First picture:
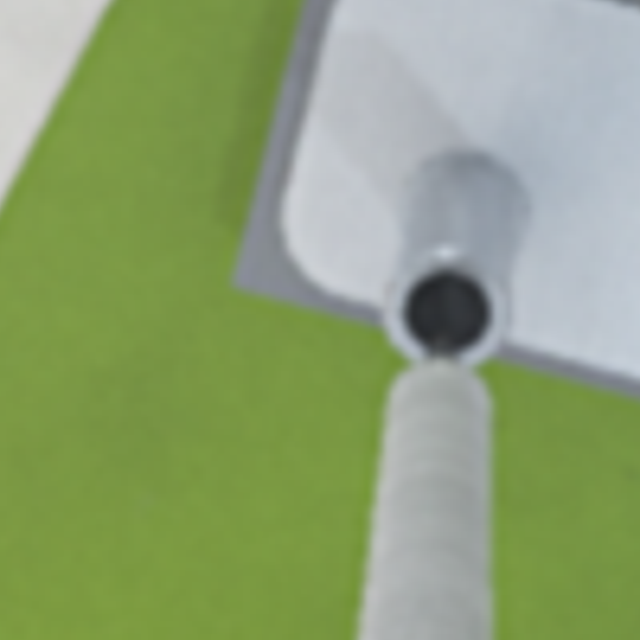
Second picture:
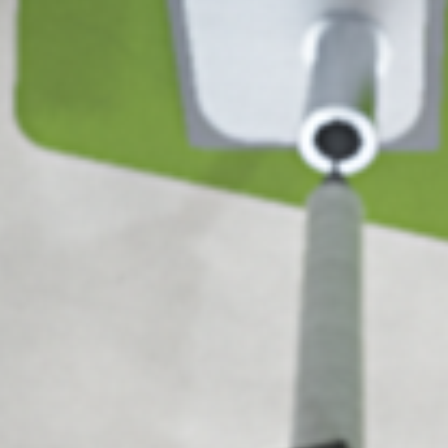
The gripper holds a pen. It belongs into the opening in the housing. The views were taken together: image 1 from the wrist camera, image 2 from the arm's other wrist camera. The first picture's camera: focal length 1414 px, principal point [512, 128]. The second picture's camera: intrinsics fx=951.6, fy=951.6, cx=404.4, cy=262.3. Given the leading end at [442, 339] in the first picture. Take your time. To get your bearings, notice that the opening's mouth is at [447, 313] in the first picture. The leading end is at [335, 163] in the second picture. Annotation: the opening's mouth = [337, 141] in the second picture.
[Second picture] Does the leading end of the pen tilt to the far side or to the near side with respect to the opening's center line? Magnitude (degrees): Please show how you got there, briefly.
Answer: If it were straight, the pen would be seen about 34° from end-on
It's seen about 31° from end-on
Its tail end leans 34 - 31 = 3° to the near side, so its leading end points to the far side
Answer: far side, 3°
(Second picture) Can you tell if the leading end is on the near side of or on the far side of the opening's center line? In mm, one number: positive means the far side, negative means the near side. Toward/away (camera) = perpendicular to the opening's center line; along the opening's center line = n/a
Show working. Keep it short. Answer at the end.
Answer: The second picture: leading end at [335, 163], opening at [337, 141]
The first picture: leading end at [442, 339], opening at [447, 313]
Let g be the gap along the axis, d the offset away from the second picture's camera, and s the offset to the right in the second picture
s ≈ 0.0 mm
In the second picture it looks 4.2 mm out along the axis: 0.54 g + 0.84 d = 4.2
In the first picture it looks 0.0 mm across the axis (right is positive): -0.97 d - 0.23 s = 0.0
Solving: g = 7.8 mm, d = 0.0 mm
Answer: 0.0
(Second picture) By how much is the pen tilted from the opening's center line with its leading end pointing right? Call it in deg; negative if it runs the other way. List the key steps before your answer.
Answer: Leading end at [335, 163]
50 mm back along its center line: [330, 342]
If it were straight, that would be at [315, 355]
The difference has a component of 13.3 px right
At about 6.9 px/mm, that's 13.3 / 6.9 = 1.9 mm
Its tail end leans asin(1.9 / 50) = 2° that way, so its leading end points left
Answer: -2
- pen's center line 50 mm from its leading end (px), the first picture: [426, 626]
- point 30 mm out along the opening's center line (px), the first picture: [428, 429]
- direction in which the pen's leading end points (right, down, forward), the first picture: [-0.02, -0.30, 0.95]
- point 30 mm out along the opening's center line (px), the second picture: [327, 237]
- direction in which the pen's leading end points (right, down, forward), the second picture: [-0.04, -0.60, 0.80]
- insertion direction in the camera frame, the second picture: [0.00, -0.64, 0.77]
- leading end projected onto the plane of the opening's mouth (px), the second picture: [337, 141]
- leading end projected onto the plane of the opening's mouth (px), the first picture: [447, 313]
